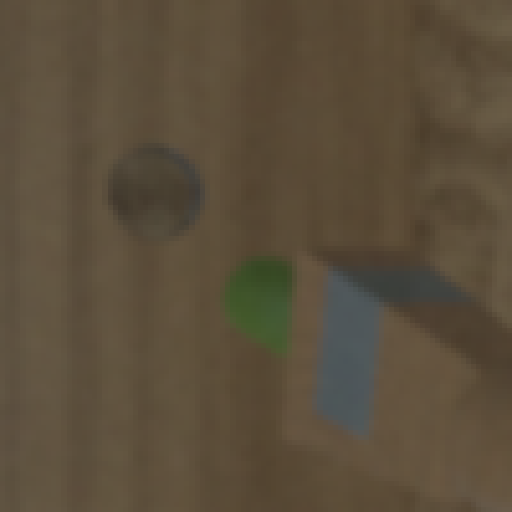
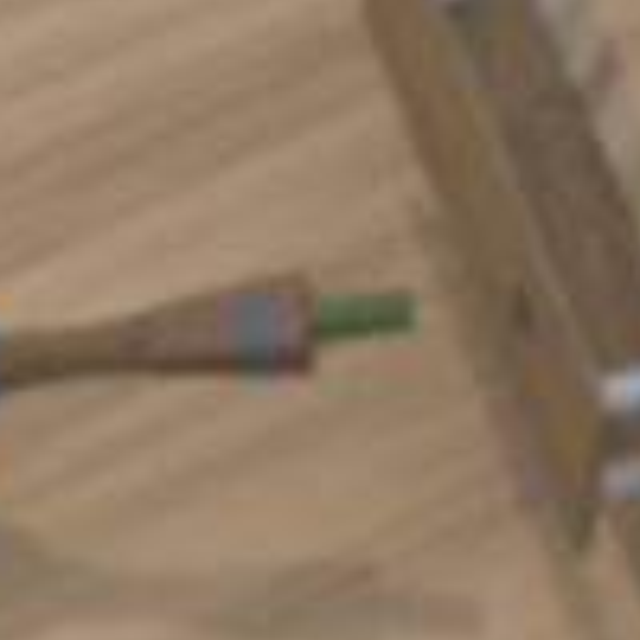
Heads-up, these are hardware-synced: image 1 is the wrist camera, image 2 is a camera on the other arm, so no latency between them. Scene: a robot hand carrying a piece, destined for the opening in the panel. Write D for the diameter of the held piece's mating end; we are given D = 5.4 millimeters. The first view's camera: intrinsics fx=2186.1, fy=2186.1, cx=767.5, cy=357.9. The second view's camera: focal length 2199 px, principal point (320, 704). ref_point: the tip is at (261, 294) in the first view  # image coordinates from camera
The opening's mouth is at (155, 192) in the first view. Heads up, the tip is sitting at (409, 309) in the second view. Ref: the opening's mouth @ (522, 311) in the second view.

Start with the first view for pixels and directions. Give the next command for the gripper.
Swing the piece's tail end 9° to the left and 15° toward the top of the picture, pivoting on its tip. Shift the piece 4 mm to the left and 7 mm toward the top of the picture. Then guide it straight in.
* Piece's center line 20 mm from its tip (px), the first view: (401, 374)
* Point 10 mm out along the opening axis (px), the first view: (186, 182)
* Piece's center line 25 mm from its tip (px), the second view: (213, 335)
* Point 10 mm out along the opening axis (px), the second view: (443, 330)
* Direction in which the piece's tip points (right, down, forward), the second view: [0.98, -0.10, -0.15]
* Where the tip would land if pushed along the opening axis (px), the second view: (501, 287)
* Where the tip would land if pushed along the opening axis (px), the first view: (218, 299)
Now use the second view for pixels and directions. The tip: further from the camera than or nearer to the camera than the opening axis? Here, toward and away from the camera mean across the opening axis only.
Further
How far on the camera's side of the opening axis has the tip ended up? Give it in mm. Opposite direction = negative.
-8
